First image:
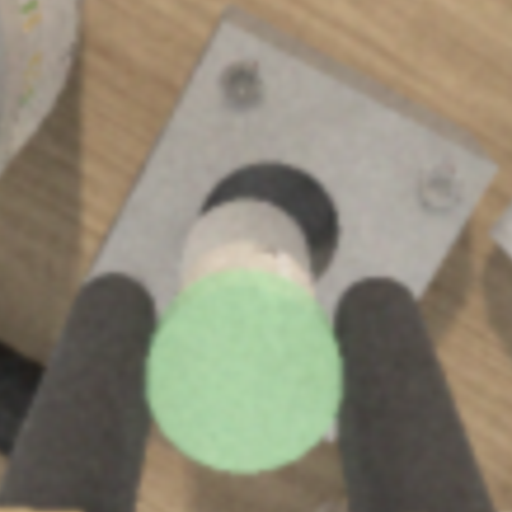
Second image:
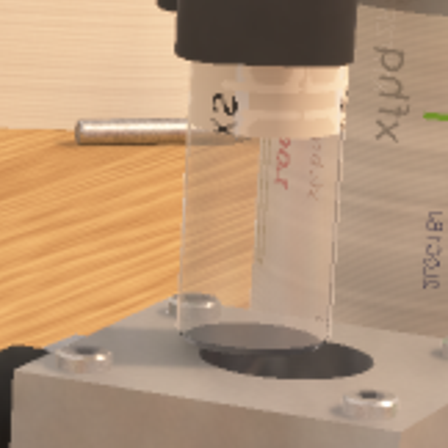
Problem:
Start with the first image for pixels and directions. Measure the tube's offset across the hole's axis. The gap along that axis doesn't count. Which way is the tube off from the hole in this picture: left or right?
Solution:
left

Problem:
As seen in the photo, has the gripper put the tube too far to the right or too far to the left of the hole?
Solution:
It has put it too far to the left.

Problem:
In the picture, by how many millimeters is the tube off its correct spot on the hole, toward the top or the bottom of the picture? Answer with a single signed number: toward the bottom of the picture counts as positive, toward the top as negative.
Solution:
+3 mm
